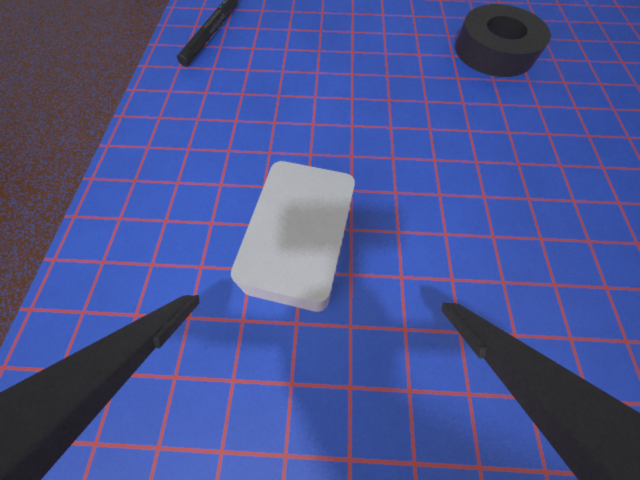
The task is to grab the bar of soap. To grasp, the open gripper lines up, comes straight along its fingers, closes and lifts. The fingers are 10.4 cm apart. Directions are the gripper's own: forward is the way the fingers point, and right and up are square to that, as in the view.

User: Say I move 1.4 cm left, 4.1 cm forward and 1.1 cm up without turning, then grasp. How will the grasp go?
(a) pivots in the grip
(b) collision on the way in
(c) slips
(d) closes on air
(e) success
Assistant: e

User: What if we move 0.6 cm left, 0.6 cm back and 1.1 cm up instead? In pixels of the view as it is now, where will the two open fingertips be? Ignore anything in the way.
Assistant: [176, 280] and [436, 287]

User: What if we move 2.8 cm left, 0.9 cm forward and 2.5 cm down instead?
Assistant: [153, 334] and [368, 340]
